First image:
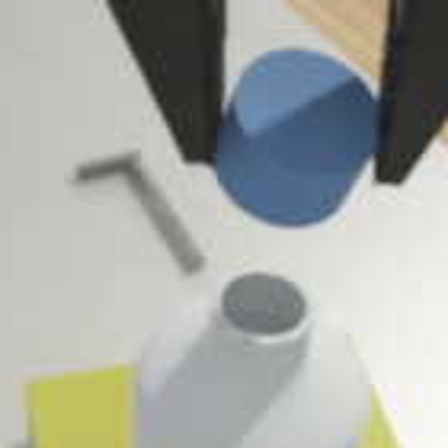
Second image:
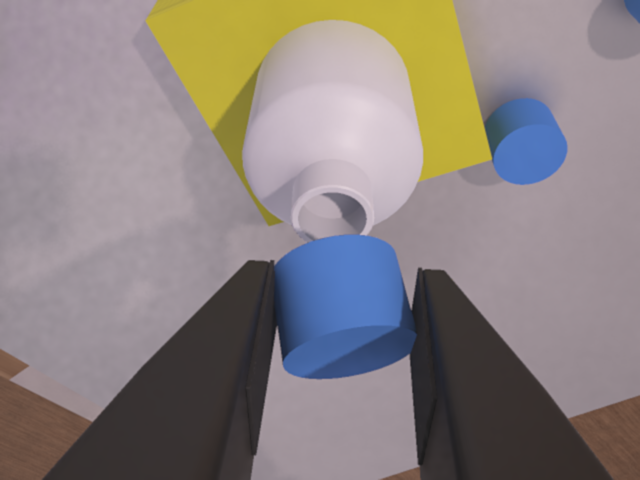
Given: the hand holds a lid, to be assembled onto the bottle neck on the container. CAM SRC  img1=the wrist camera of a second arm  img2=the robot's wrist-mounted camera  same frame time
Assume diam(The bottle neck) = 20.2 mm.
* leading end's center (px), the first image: (281, 167)
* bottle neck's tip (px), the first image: (263, 303)
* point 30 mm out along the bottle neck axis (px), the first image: (279, 180)
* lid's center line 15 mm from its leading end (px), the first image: (304, 119)
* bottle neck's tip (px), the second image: (332, 219)
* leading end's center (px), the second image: (333, 268)
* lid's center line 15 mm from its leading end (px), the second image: (348, 338)
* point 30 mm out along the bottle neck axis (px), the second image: (332, 314)
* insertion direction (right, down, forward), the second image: [0.01, -0.66, 0.75]
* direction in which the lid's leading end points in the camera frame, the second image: [-0.17, -0.84, 0.51]
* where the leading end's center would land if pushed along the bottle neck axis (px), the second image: (333, 189)
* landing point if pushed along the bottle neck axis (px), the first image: (268, 270)
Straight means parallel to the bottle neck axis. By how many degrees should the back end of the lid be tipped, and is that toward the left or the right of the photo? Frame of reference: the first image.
11°, toward the left.
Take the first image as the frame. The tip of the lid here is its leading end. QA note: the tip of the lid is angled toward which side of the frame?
Left
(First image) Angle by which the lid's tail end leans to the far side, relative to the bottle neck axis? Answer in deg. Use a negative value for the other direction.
-17
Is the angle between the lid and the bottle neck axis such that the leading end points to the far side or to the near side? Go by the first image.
far side
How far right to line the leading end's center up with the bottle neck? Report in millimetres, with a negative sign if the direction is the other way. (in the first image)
0.0
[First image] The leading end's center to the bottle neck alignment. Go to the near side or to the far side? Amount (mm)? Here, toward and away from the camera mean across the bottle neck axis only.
near side, 9.0 mm
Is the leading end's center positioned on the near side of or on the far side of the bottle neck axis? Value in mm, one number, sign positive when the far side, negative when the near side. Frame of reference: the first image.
9.0
